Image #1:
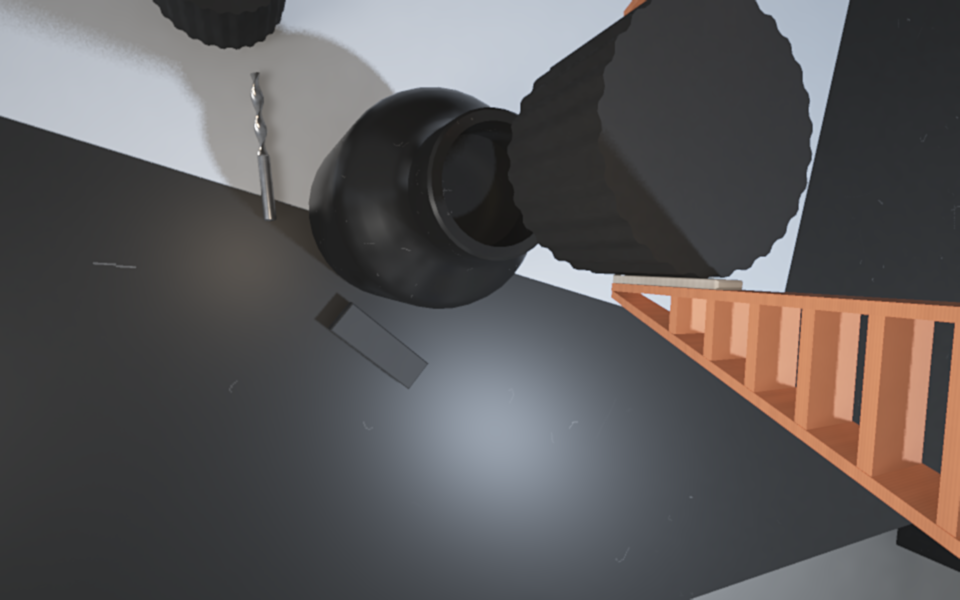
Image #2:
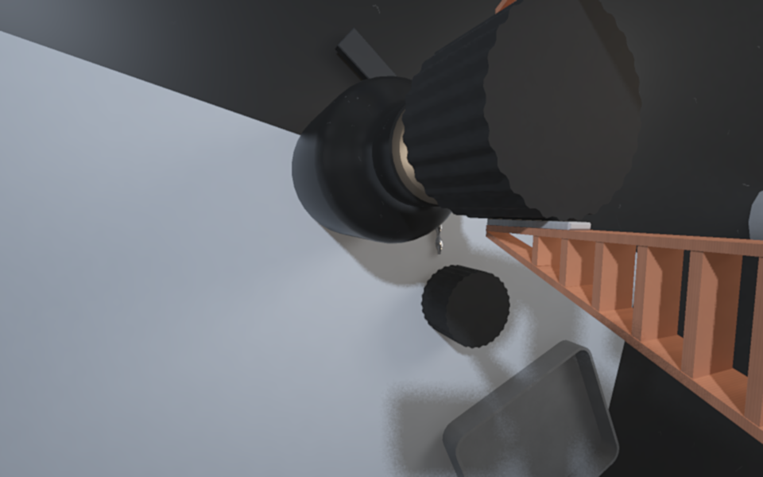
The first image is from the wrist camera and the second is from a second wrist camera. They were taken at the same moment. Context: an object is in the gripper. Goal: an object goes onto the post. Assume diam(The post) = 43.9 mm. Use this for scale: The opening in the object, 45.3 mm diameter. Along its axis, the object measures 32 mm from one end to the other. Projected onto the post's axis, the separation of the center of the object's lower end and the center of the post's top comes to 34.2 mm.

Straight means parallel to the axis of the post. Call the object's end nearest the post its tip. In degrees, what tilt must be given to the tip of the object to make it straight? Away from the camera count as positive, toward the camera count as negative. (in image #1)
-4°
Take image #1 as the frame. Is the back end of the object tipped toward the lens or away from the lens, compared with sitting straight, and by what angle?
Toward the lens, 4°
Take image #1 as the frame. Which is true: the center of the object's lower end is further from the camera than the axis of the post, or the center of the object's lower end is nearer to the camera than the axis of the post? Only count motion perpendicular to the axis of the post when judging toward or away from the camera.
further
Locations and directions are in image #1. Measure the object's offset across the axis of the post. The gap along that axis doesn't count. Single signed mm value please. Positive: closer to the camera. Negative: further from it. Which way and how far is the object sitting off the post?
-8.8
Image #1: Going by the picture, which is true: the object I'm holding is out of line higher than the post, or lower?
lower
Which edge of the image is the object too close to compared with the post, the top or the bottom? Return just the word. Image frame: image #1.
bottom
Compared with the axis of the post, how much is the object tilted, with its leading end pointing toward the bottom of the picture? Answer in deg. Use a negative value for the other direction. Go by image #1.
1
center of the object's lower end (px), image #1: [603, 166]
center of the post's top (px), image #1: [499, 184]
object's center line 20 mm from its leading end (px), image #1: [666, 149]
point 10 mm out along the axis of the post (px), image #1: [517, 179]
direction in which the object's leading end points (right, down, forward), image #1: [-0.38, -0.08, 0.92]
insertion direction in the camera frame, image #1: [-0.44, -0.07, 0.89]
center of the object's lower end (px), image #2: [476, 132]
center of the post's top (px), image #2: [442, 149]
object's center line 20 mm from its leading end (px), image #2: [529, 118]
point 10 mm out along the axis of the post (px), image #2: [456, 145]
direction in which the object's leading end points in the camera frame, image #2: [-0.44, -0.07, 0.90]
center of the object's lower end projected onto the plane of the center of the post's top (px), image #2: [421, 148]
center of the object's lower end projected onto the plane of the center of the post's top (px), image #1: [526, 186]
